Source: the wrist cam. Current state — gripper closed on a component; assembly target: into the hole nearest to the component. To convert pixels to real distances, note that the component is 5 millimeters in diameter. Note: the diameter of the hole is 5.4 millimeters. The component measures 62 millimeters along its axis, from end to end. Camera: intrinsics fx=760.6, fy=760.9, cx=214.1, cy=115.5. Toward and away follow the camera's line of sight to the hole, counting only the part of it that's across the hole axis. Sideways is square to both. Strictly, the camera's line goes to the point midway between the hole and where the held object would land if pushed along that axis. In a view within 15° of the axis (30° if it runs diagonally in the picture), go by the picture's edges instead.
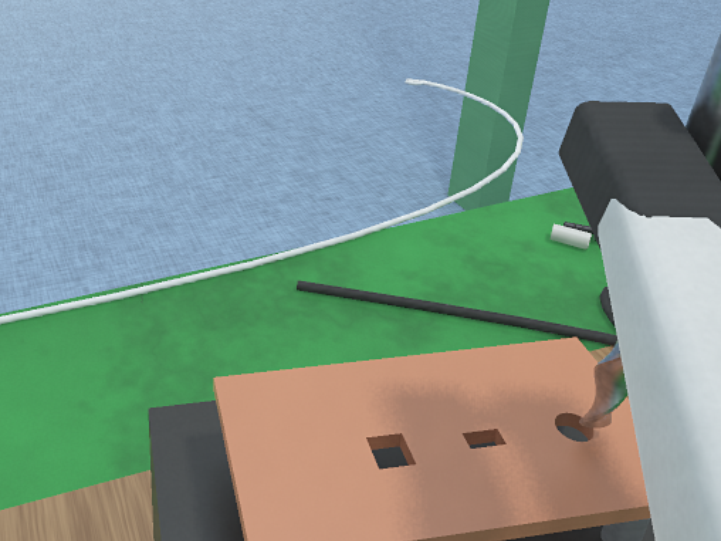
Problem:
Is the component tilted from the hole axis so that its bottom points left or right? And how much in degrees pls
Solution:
left, 2.7 degrees
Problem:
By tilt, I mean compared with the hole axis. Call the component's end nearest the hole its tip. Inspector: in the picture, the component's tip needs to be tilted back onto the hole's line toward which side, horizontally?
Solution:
Right
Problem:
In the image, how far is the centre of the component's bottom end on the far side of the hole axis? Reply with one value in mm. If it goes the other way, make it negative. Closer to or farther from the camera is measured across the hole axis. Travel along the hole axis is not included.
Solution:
-0.5
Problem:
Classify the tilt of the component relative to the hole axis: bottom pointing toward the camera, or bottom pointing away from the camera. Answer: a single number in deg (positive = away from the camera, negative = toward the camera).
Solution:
4.0
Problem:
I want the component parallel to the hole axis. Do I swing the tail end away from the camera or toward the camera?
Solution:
away
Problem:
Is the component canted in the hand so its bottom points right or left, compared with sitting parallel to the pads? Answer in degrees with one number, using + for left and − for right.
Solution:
0.2
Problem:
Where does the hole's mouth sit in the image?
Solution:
[574, 427]
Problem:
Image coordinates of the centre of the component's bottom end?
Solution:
[595, 421]
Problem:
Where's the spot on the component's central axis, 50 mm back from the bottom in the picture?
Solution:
[714, 123]
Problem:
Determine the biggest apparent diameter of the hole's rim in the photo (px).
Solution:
42 px
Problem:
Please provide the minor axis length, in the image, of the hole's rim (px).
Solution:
25 px
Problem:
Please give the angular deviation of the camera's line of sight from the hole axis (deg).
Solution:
47.4 degrees
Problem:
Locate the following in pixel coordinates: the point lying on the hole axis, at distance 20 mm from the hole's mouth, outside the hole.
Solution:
[605, 320]
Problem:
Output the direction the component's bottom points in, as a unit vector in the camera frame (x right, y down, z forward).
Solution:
[-0.01, 0.86, 0.51]
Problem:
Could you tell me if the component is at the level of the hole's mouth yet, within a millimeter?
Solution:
no
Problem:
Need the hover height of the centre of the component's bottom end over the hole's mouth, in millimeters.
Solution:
3.0 mm
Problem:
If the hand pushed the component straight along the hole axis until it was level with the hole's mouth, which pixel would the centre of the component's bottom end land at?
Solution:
[590, 436]
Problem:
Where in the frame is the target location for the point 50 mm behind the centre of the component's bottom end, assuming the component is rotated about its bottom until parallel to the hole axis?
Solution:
[692, 105]
